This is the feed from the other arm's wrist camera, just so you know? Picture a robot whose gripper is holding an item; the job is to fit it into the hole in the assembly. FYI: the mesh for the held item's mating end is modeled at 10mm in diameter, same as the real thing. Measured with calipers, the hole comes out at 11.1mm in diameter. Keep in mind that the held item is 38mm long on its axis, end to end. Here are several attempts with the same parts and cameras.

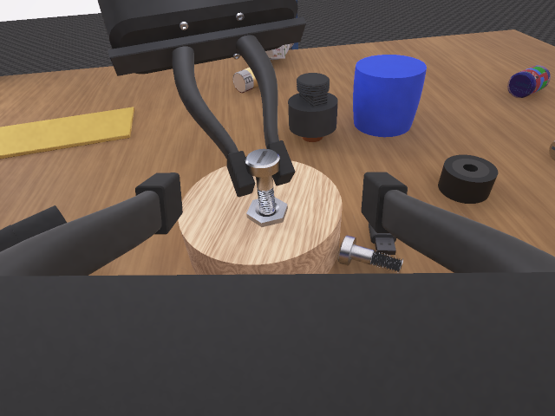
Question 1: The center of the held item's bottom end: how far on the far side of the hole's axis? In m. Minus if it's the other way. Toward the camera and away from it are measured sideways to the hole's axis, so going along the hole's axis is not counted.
-0.0040

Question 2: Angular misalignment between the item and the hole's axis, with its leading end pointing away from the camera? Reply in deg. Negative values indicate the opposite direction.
0
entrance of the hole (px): (267, 208)

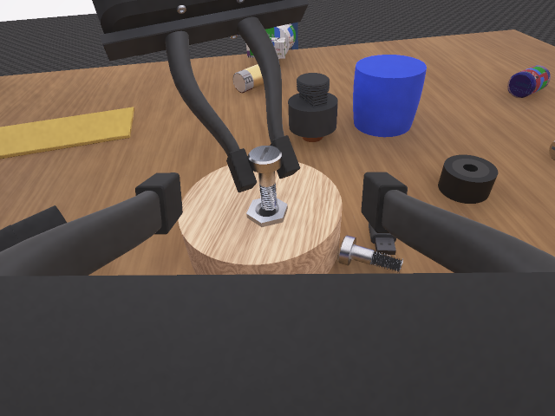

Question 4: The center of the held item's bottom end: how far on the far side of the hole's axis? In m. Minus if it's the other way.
0.0000

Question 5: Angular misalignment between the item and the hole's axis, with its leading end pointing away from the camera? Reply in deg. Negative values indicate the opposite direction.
0
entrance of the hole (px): (267, 208)

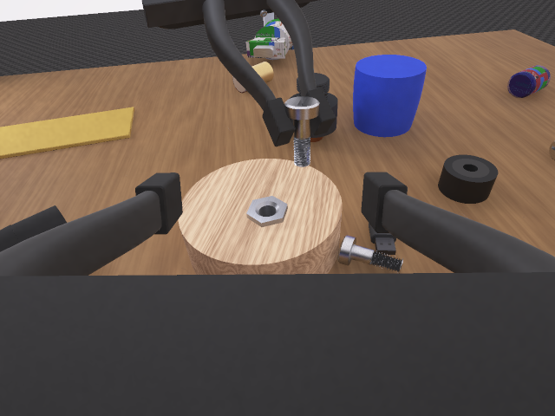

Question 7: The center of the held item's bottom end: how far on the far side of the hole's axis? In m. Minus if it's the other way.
0.0114

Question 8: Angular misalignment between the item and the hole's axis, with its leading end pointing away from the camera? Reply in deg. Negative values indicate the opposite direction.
-5
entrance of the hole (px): (267, 208)

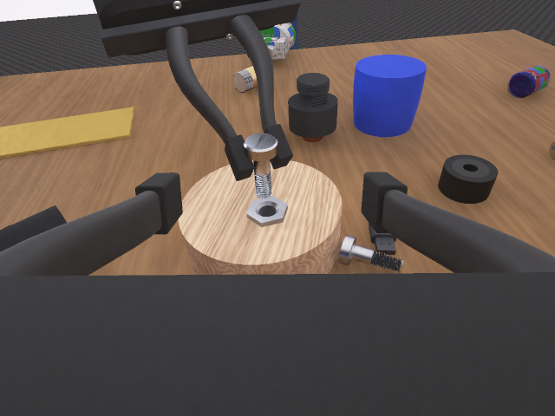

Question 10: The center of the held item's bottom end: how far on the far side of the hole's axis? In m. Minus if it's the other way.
0.0042

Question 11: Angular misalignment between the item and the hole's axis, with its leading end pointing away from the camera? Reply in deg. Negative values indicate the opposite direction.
2
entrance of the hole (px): (267, 208)
